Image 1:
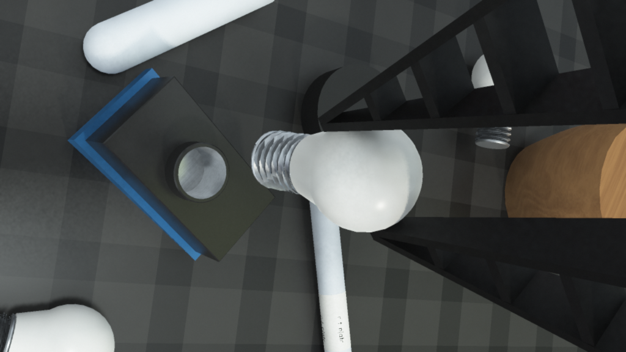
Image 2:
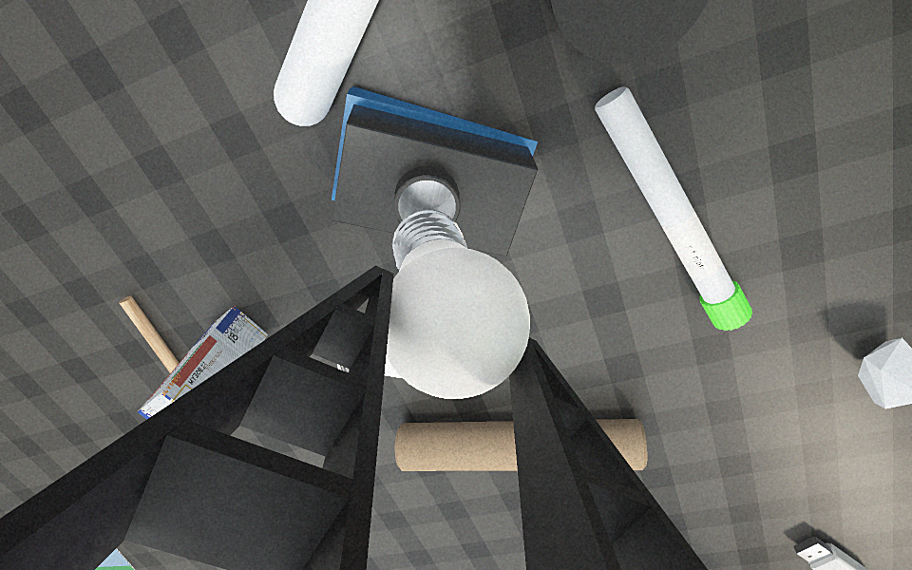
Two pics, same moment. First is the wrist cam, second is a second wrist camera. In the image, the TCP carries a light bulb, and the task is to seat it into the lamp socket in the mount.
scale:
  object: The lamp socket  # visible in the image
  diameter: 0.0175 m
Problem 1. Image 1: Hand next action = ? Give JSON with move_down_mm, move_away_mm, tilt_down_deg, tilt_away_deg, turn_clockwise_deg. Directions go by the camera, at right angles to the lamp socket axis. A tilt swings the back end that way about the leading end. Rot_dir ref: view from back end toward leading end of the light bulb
{"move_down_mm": 7.7, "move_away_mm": -3.2, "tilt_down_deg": -1, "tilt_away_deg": -9, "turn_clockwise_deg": 0}
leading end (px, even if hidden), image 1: [271, 158]
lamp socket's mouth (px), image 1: [202, 172]
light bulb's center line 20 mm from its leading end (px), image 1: [321, 167]
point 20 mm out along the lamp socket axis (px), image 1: [231, 178]
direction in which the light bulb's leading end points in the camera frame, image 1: [-0.70, -0.13, 0.70]
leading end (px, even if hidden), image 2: [426, 240]
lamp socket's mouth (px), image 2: [427, 207]
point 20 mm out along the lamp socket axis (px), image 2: [427, 238]
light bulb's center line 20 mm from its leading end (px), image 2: [440, 281]
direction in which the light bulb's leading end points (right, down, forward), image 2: [-0.20, -0.52, 0.83]
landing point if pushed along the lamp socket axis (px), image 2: [426, 181]
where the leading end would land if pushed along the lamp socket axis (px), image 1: [215, 151]
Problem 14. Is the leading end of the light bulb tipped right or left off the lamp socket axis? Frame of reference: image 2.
left
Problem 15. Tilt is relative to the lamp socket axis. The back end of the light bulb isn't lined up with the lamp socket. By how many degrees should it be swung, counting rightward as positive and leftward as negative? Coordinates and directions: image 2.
-9°
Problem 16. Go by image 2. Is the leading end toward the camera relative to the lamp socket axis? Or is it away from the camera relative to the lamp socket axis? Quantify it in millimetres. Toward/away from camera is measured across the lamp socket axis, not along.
8.3 mm toward
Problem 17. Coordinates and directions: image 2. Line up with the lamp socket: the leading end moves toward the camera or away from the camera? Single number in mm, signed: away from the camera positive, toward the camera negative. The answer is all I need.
8.3
